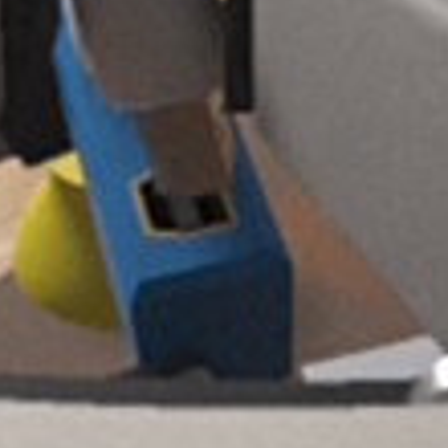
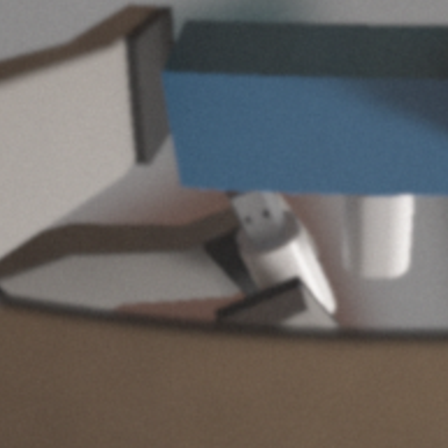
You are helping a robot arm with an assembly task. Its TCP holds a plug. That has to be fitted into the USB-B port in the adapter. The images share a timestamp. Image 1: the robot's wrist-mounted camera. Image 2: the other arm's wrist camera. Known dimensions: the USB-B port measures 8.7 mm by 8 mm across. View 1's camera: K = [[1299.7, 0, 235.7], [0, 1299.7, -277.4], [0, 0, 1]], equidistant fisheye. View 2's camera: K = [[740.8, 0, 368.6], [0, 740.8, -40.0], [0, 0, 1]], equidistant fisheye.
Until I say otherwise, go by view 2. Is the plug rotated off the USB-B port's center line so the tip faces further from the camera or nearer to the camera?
further
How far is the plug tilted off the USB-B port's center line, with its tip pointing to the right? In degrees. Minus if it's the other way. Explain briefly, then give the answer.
Tip at (244, 182)
20 mm back along its center line: (281, 260)
If it were straight, that would be at (253, 255)
The difference has a component of 27.2 px to the right
At about 5.04 px/mm, that's 27.2 / 5.04 = 5.4 mm
Its tail end leans asin(5.4 / 20) = 16° that way, so its tip points to the left
So: -16
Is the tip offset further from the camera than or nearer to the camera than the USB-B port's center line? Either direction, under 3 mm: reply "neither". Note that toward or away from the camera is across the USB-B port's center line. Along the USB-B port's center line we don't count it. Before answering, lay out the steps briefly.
View 2: tip at (244, 182), USB-B port at (246, 166)
View 1: tip at (196, 172), USB-B port at (181, 198)
Let g be the gap along the axis, d the offset away from view 2's camera, and s the offset to the right in view 2
s ≈ -0.8 mm
In view 2 it looks 2.9 mm out along the axis: 0.76 g - 0.65 d = 2.9
In view 1 it looks 1.7 mm across the axis (right is positive): 1.0 d + 0.05 s = 1.7
Solving: g = 5.3 mm, d = 1.7 mm
So: neither
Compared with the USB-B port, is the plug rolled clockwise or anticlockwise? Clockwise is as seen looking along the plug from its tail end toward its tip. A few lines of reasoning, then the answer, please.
Across its tip, its midline runs from (223, 189) to (264, 175)
Matched to the USB-B port, that would run from (224, 186) to (264, 178)
So it's rolled about 16° clockwise
So: clockwise
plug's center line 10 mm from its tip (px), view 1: (173, 89)
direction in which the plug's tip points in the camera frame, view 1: [0.20, 0.93, 0.29]
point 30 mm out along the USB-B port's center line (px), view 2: (259, 277)
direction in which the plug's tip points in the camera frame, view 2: [-0.28, -0.91, -0.31]
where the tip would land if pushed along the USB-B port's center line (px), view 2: (241, 161)
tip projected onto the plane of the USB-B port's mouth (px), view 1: (199, 203)
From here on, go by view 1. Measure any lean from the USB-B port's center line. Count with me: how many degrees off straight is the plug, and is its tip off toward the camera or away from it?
16 degrees, toward the camera.
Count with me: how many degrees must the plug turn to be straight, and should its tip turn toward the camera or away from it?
16 degrees, away from the camera.
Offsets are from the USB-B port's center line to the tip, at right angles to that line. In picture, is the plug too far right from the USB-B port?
Yes
